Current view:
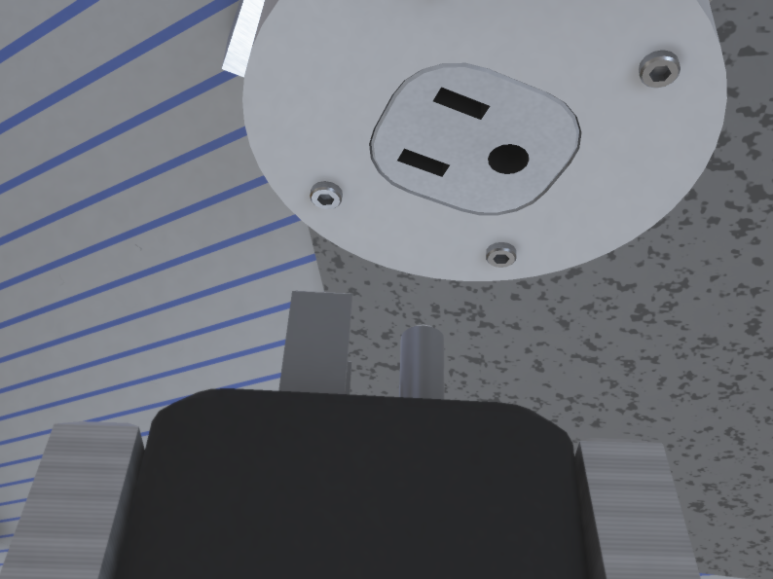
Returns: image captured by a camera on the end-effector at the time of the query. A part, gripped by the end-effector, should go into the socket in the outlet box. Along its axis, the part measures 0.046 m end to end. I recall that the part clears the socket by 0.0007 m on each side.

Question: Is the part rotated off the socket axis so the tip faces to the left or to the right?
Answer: left
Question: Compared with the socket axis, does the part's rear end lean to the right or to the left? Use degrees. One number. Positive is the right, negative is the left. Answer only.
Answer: 2.2
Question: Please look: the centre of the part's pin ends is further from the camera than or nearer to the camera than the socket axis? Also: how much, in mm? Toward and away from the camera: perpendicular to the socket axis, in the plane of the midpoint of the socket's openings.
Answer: nearer, 9 mm
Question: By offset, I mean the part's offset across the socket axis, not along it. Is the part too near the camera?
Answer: Yes
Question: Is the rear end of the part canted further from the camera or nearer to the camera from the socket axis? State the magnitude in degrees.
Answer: nearer, 1.1 degrees
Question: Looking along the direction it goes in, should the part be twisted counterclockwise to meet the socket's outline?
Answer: No.
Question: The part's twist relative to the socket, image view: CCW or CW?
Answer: CCW
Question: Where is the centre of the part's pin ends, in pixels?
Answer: (369, 331)
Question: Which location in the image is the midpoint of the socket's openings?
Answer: (473, 146)
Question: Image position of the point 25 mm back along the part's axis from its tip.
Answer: (356, 548)
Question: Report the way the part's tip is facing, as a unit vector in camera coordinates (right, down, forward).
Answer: [0.04, -0.79, 0.62]
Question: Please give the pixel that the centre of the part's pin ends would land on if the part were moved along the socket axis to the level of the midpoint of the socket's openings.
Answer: (394, 95)
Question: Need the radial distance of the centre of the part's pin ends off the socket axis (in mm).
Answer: 15 mm
